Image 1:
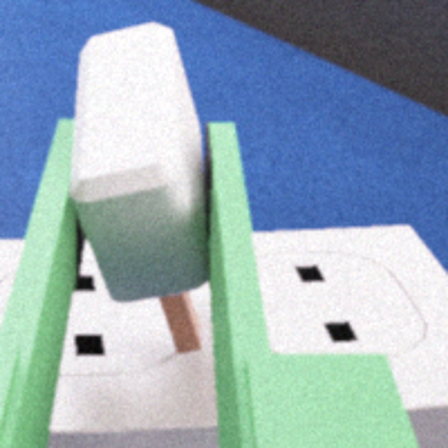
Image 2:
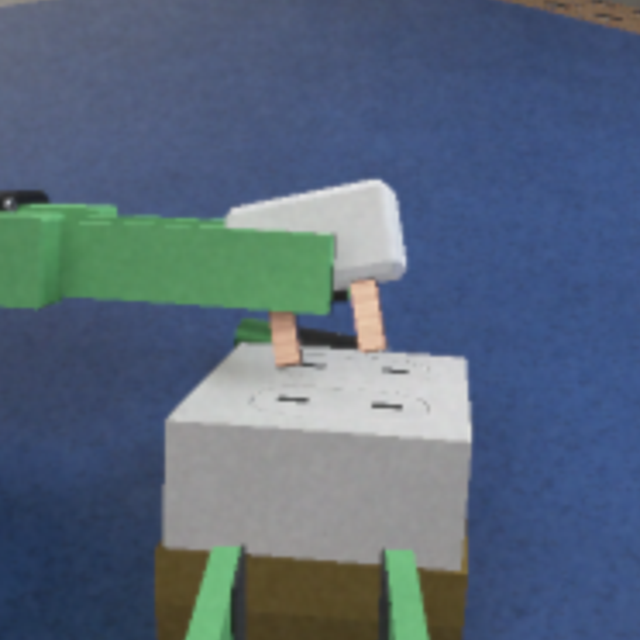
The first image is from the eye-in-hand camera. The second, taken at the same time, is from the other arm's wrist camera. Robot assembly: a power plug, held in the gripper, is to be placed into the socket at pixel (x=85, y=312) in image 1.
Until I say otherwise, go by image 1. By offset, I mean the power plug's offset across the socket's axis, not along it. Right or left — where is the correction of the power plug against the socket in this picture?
Left

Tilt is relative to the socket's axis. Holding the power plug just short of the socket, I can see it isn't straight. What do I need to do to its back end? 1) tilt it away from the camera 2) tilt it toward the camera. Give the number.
1

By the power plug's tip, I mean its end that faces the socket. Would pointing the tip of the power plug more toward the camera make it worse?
No

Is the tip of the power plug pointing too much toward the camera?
No

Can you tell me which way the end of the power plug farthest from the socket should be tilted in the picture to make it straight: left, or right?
Right

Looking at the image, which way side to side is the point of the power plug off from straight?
Right

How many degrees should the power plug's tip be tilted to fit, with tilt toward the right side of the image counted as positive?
-15.6°

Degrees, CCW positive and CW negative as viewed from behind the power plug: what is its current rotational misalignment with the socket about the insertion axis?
-7.5°

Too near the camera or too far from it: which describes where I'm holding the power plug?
Too near the camera.
